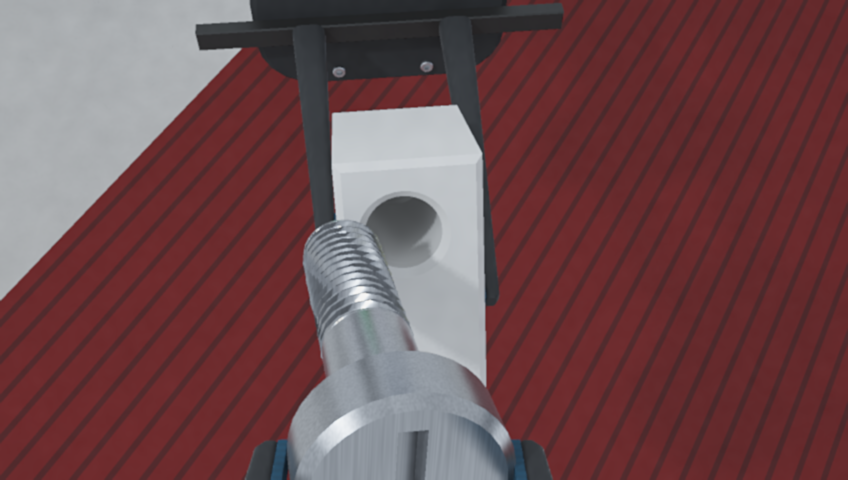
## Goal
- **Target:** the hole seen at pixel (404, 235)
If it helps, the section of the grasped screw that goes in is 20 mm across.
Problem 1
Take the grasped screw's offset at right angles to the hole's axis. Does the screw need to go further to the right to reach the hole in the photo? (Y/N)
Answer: Y

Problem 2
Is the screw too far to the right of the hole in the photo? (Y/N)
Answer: N

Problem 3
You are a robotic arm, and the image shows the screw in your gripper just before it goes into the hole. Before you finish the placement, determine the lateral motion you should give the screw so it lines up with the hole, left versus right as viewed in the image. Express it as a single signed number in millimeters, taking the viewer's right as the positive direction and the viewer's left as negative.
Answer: +16 mm

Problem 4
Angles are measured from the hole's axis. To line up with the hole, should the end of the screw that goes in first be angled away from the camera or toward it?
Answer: away

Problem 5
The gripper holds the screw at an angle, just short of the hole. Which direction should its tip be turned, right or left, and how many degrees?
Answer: Right, 7 degrees
